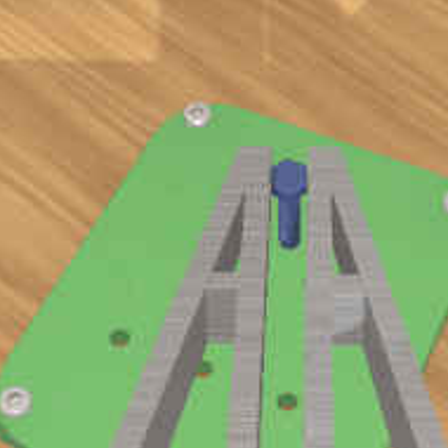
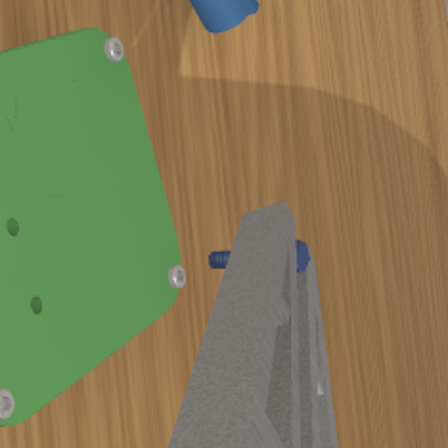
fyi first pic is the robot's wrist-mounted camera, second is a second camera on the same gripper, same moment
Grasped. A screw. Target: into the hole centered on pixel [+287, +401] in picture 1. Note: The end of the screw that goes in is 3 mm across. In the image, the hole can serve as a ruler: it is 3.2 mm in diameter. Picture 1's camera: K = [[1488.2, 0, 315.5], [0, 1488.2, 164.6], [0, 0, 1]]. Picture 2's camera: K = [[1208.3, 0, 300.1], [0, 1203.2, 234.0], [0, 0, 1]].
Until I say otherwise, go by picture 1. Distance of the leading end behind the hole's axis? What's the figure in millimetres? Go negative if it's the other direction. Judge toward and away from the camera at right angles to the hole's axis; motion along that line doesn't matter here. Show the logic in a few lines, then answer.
Picture 1: leading end at [289, 240], hole at [287, 401]
Picture 2: leading end at [213, 260], hole at [36, 305]
Let g be the gap along the axis, d the offset away from picture 1's camera, and s the offset to the right in picture 1
s ≈ 0.3 mm
In picture 1 it looks 21.5 mm out along the axis: 0.5 g + 0.87 d = 21.5
In picture 2 it looks 28.7 mm out along the axis: 0.8 g + 0.46 d + 0.39 s = 28.7
Solving: g = 32.1 mm, d = 6.2 mm
Answer: +6.2
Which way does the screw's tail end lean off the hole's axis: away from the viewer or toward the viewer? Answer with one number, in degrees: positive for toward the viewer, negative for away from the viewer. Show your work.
If it were straight, the screw would be seen about 36° from end-on
It's seen about 29° from end-on
Its tail end leans 36 - 29 = 7° toward the viewer, so its leading end points away from the viewer
Answer: +7
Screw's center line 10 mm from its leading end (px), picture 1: [289, 203]
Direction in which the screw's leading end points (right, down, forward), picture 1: [-0.01, 0.53, 0.85]
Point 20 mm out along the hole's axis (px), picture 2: [135, 292]
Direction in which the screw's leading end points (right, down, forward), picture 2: [-0.86, 0.05, 0.50]
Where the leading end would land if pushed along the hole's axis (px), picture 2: [51, 281]
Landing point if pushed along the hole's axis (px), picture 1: [289, 366]
